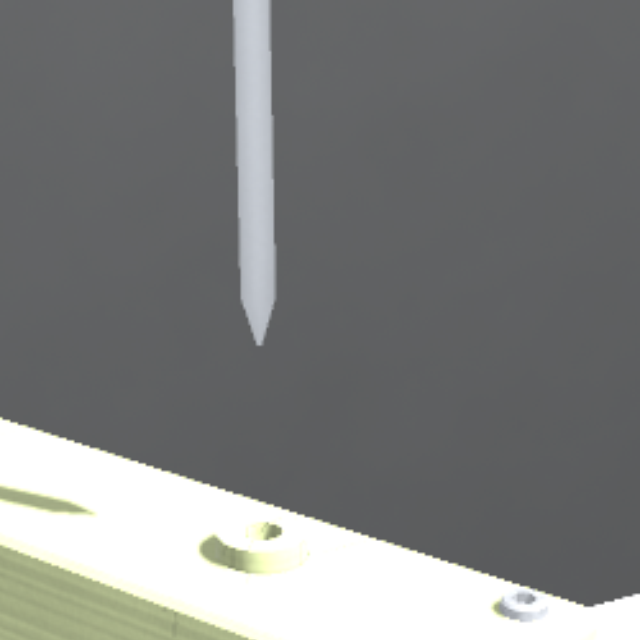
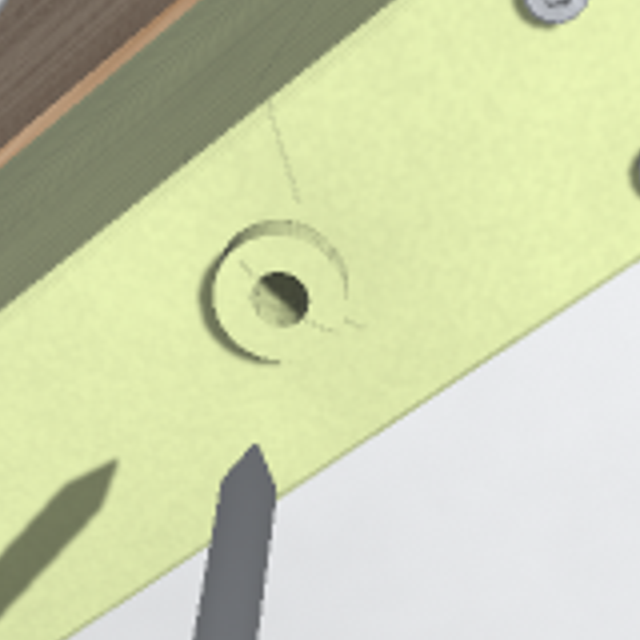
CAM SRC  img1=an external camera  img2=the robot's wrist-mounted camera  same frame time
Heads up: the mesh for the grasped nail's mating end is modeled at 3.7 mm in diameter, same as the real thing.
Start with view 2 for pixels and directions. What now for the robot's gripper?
It's lined up and straight, so slide it straight in.
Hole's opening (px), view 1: (262, 531)
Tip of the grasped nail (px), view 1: (259, 344)
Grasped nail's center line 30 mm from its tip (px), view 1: (253, 77)
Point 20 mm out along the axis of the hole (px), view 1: (258, 365)
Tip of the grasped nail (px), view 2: (255, 447)
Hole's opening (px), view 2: (280, 299)
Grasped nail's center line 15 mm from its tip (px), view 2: (235, 573)
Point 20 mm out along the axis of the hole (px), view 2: (257, 430)
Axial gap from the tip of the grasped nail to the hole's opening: 22 mm
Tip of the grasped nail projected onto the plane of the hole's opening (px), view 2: (280, 298)
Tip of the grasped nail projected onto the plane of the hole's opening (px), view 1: (263, 531)
